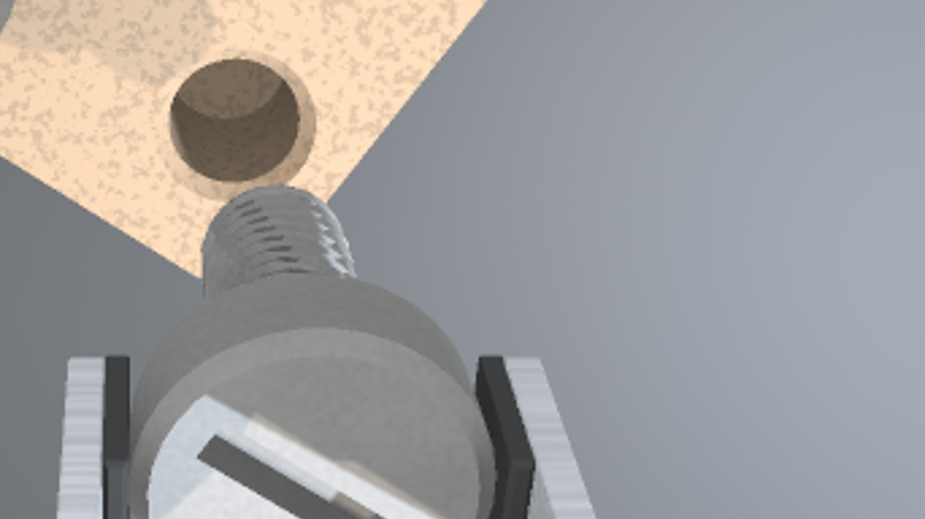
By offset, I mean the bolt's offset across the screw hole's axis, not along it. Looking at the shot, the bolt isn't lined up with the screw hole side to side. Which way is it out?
Right

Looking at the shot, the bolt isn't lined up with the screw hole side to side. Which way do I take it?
Left

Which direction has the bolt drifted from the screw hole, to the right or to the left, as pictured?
It has drifted to the right.

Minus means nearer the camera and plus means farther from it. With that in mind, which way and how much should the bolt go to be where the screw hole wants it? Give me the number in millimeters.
+0.7 mm

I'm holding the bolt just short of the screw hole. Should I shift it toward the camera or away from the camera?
I should shift it away from the camera.
